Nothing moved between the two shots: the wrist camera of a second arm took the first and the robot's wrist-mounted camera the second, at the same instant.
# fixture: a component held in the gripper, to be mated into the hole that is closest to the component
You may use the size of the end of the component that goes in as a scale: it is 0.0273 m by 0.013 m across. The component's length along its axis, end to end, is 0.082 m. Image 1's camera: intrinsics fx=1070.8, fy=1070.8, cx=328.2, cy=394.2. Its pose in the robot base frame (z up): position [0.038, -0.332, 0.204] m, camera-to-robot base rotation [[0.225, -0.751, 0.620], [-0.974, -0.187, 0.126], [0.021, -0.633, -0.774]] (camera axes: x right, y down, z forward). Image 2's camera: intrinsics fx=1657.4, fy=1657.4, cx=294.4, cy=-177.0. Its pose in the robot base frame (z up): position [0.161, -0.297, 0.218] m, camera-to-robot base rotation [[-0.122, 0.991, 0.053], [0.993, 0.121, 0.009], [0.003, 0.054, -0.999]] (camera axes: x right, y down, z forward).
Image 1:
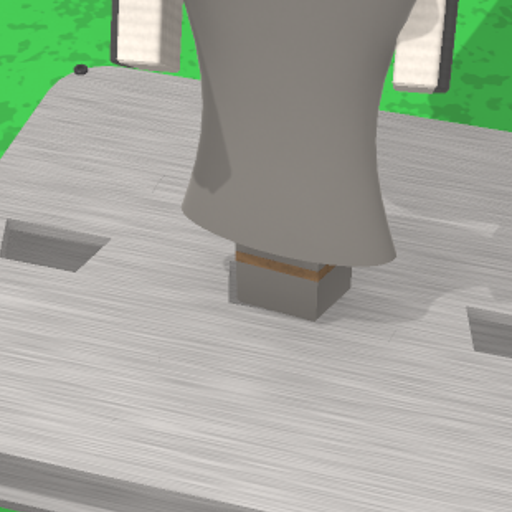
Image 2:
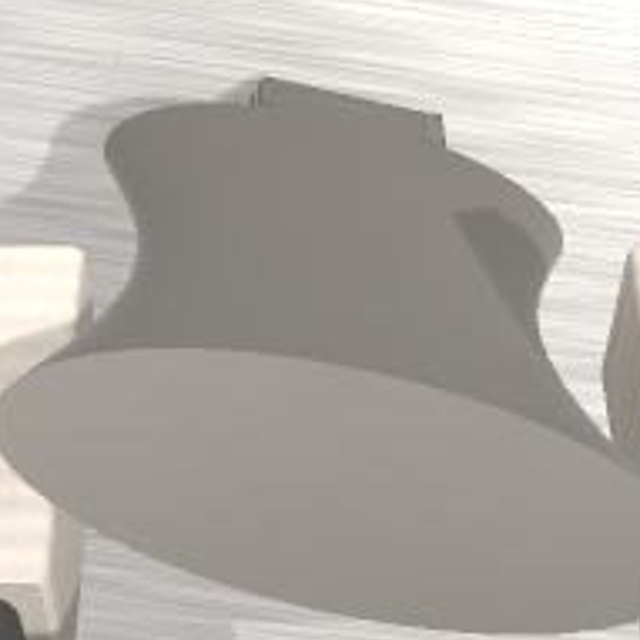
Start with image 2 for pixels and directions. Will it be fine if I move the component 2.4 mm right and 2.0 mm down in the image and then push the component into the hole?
Not yet. Tilt the component's tail end 3 degrees up in the image, pivoting on its tip. Twist it 5 degrees counterclockwise, as seen from its tail end. Then make that move, and guide it straight in.
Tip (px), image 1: (286, 294)
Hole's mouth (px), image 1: (277, 290)
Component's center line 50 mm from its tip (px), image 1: (288, 110)
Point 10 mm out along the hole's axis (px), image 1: (276, 259)
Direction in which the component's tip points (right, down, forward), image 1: [-0.04, 0.67, 0.75]
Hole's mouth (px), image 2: (351, 158)
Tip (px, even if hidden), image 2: (331, 143)
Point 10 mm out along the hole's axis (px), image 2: (354, 180)
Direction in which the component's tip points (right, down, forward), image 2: [0.01, -0.10, 1.00]
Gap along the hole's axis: 1.0 mm
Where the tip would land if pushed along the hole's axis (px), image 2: (331, 141)
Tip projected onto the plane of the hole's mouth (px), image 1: (286, 297)
